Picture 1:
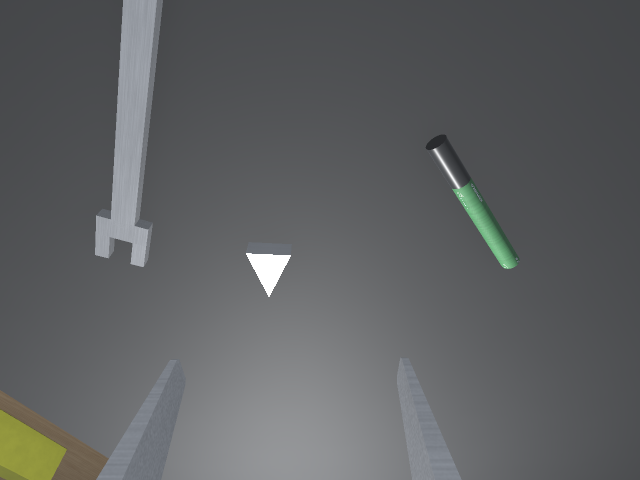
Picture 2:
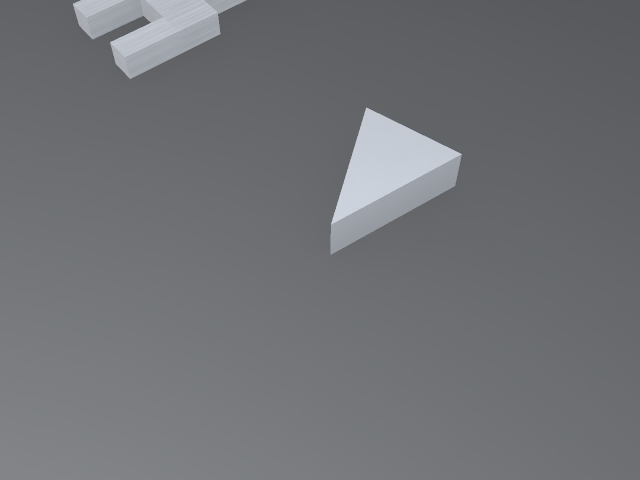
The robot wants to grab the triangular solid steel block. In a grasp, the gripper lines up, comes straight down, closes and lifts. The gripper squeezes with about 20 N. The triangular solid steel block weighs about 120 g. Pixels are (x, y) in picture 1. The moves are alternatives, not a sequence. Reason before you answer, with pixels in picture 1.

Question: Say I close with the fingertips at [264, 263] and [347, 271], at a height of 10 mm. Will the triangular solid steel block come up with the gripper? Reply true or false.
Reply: Way in: a finger hits the triangular solid steel block at [261, 272].
Answer: false

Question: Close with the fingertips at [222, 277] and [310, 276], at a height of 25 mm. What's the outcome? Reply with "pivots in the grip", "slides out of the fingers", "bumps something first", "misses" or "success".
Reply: Way in: clear.
Between the pads: nothing. They close 9 mm short of it.
Answer: misses

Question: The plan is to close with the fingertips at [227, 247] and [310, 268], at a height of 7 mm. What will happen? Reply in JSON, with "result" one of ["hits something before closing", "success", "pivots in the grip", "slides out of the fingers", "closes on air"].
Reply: Way in: clear.
The fingers overlap it by 9 mm from their tips.
Width at the pads: 35 mm
Once gripped, the pads press on it about 5° from head-on.
Weight: about 120 g
Center of mass: [269, 263], 8 mm horizontally from the middle of where it's gripped
The pads can hold that.
Answer: {"result": "success"}

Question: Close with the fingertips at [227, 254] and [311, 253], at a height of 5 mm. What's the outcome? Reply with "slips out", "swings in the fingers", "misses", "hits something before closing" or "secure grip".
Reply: Way in: clear.
The fingers overlap it by 11 mm from their tips.
Width at the pads: 37 mm
Once gripped, the pads press on it about 10° from head-on.
Weight: about 120 g
Center of mass: [269, 263], 9 mm horizontally from the middle of where it's gripped
The pads can hold that.
Answer: secure grip

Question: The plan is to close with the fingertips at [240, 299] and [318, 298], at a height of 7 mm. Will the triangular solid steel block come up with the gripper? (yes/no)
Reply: Way in: clear.
Between the pads: nothing. They close 5 mm to the side of it.
Answer: no
